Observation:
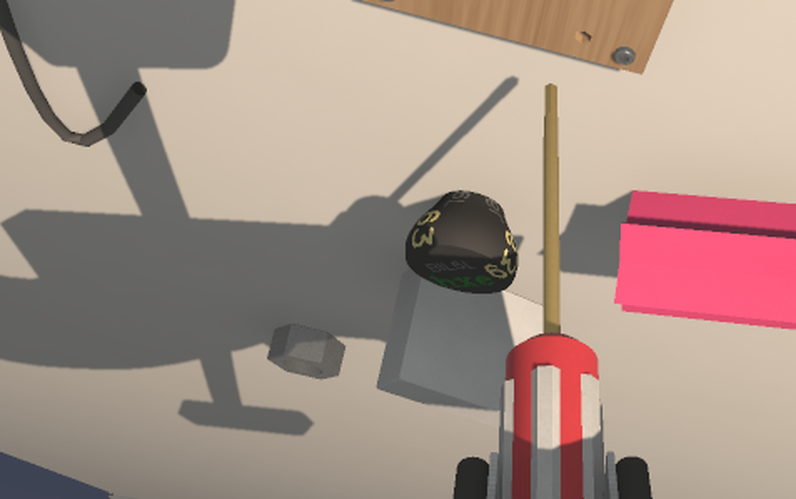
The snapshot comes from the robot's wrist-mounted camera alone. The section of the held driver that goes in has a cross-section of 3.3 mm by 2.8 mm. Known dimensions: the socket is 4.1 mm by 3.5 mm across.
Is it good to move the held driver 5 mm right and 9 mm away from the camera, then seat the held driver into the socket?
Not yet. That move goes the wrong way. Tilt the held driver's back end 7.9° left and 16.8° away from the camera, pivoting on its leading end. Roll it 10.8° clockwise, as seen from its back end. Shift the held driver 5 mm right and 9 mm towards the camera. Then slide it straight in.
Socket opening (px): (583, 37)
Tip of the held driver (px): (550, 88)
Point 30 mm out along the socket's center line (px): (560, 157)
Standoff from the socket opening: 8 mm
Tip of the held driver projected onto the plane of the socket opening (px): (556, 59)
